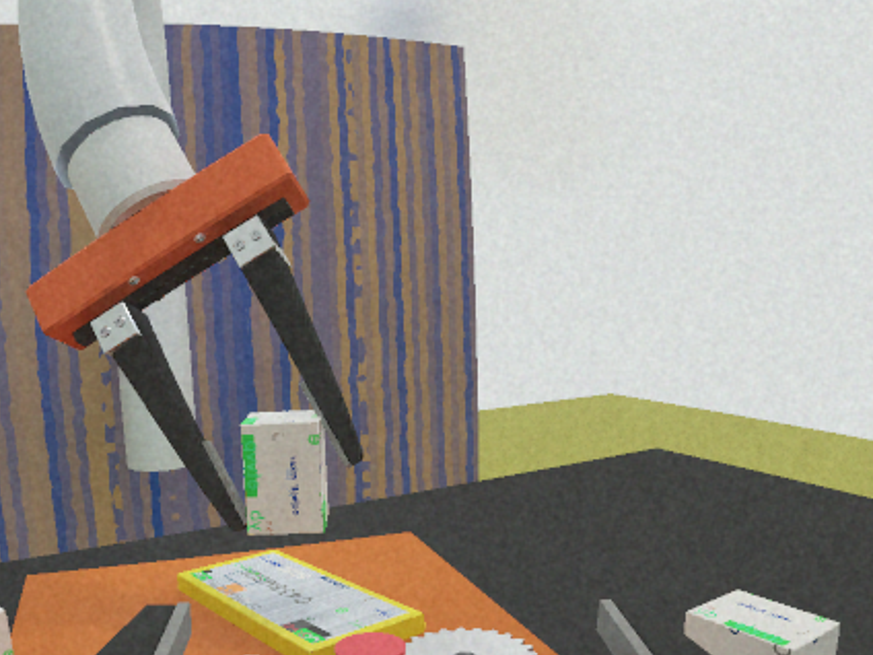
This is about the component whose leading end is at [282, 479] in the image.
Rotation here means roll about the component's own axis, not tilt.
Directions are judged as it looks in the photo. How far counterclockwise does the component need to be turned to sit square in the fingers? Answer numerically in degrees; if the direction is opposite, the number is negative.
+28

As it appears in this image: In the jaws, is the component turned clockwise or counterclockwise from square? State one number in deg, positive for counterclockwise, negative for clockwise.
-28
